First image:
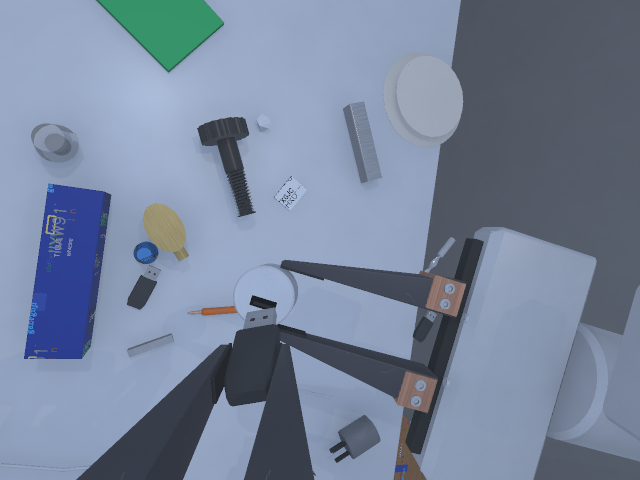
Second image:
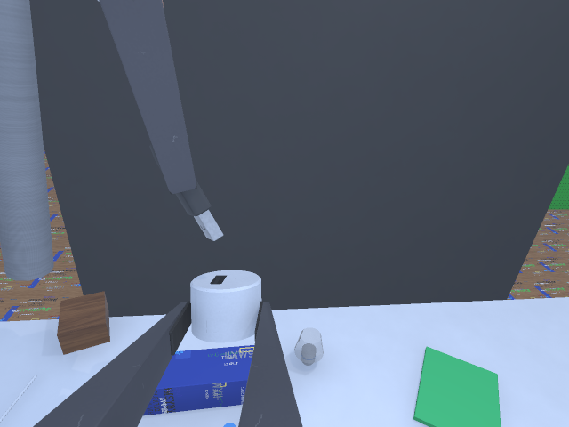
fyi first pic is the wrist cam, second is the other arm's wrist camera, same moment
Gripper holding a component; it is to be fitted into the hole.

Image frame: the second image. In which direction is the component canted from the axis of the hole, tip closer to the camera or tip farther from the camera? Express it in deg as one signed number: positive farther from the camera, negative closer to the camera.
+5
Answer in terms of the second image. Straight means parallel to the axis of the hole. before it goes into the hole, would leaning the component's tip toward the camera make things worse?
no
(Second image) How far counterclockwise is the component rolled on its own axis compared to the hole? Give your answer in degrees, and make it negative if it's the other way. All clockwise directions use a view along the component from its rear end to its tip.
+28
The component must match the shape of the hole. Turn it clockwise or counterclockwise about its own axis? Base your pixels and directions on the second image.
Clockwise
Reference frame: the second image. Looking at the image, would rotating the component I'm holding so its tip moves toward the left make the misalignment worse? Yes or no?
No
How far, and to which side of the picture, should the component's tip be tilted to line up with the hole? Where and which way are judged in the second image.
28° to the left
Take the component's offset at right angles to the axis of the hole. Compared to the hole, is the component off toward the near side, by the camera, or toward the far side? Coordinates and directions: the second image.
Toward the near side, 2.9 mm.
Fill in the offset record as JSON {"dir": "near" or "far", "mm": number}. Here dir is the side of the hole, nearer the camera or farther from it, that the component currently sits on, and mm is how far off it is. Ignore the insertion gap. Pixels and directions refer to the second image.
{"dir": "near", "mm": 2.9}
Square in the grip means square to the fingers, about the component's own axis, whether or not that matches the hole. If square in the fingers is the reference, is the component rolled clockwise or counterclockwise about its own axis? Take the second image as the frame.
Counterclockwise
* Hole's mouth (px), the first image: (263, 303)
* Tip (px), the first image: (262, 313)
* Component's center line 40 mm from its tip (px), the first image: (248, 392)
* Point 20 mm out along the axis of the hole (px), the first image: (254, 311)
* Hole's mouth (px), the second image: (218, 279)
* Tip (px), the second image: (215, 236)
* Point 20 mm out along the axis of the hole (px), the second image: (217, 231)
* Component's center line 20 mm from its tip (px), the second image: (189, 193)
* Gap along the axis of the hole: 18.5 mm
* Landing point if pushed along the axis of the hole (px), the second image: (216, 281)
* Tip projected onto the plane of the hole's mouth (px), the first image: (269, 306)
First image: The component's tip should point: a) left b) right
b
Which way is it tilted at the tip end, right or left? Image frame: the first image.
left
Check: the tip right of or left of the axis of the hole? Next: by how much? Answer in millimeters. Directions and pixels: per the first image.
Right, 2.8 mm
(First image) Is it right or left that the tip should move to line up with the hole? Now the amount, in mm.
Left, 2.8 mm
